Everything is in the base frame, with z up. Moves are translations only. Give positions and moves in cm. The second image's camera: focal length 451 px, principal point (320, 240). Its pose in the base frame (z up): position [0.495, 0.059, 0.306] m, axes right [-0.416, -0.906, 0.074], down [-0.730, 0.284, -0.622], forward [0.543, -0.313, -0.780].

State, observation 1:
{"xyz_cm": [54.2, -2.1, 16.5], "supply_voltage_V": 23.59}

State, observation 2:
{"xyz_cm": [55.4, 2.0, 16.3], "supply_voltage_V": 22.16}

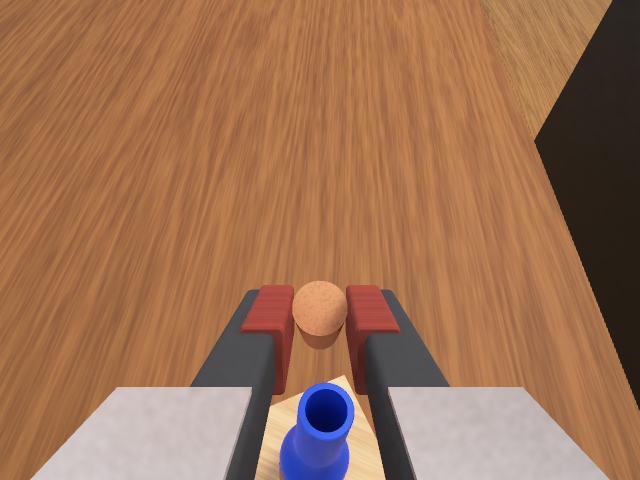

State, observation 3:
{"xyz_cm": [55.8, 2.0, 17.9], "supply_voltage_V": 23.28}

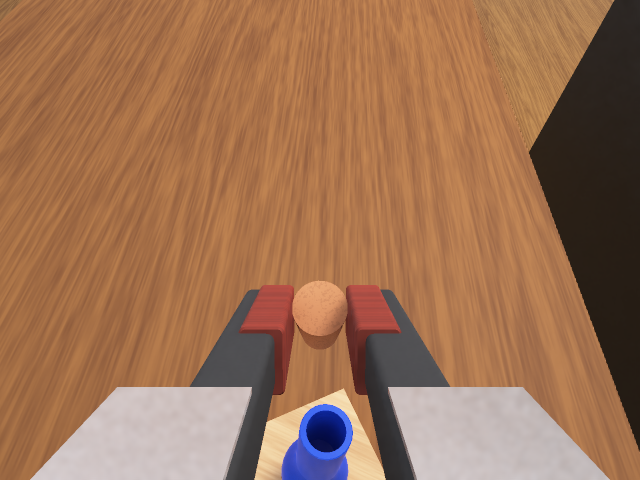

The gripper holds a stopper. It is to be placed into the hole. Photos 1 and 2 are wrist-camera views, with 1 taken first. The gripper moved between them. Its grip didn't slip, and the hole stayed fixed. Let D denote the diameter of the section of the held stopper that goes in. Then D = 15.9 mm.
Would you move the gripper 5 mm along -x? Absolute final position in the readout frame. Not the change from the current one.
[55.3, 2.0, 17.9]
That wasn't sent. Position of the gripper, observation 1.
[54.2, -2.1, 16.5]
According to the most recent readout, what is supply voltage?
23.28 V
